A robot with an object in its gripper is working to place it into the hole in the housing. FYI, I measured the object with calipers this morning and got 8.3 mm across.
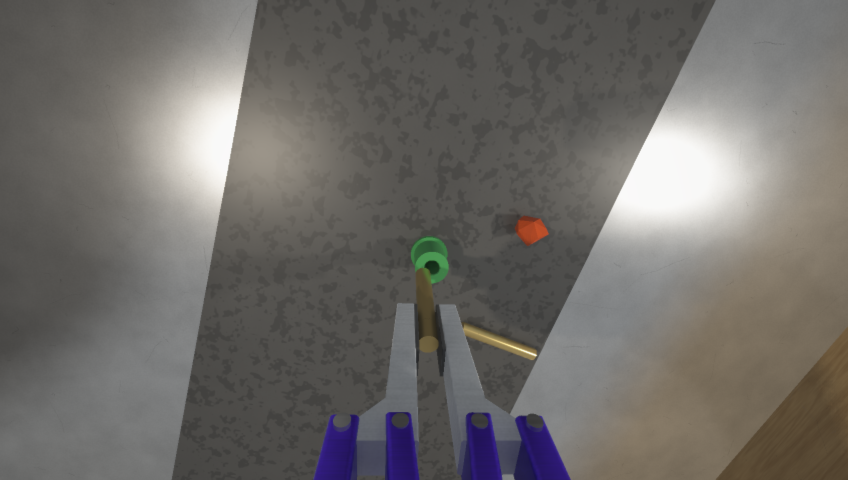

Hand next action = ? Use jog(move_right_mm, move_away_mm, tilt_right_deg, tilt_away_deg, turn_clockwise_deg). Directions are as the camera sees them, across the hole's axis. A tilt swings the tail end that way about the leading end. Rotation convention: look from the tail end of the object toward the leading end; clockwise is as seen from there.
jog(5.5, -0.8, 2, -7, 0)

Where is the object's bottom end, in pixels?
(422, 274)

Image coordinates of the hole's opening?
(431, 267)

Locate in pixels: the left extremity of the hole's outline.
(424, 269)

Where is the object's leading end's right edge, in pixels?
(430, 273)

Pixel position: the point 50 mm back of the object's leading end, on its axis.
(427, 333)

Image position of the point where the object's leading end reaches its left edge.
(415, 275)

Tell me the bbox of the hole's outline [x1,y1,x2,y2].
[424, 260, 439, 274]

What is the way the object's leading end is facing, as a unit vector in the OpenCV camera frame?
[-0.04, -0.40, 0.92]

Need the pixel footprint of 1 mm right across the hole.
1.8

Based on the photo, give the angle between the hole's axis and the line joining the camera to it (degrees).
22°

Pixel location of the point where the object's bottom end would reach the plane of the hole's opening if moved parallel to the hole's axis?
(422, 270)

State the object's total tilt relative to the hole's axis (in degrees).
7°
